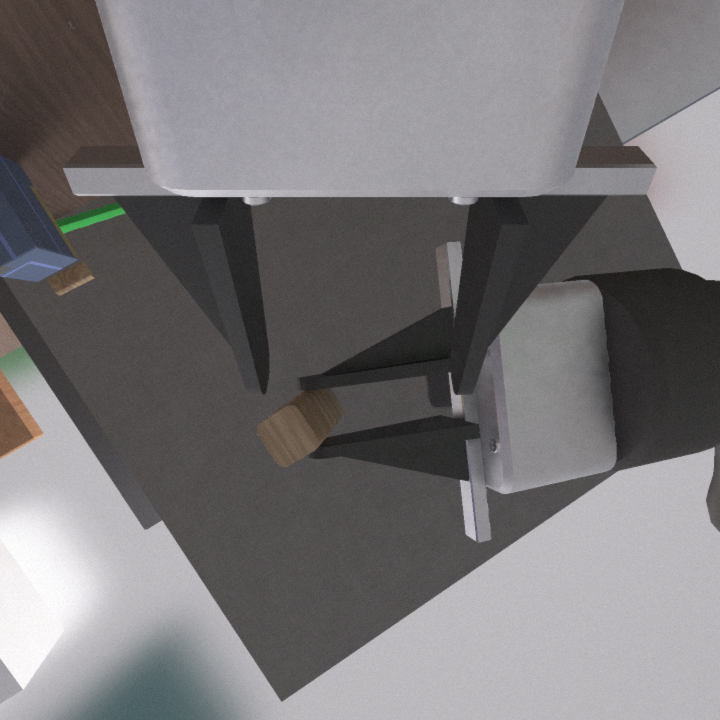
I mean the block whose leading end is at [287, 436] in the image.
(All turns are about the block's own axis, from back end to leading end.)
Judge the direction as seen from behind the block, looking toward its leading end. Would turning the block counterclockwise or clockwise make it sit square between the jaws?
counterclockwise
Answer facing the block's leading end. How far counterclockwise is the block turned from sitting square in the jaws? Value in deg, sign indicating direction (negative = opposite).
25.6
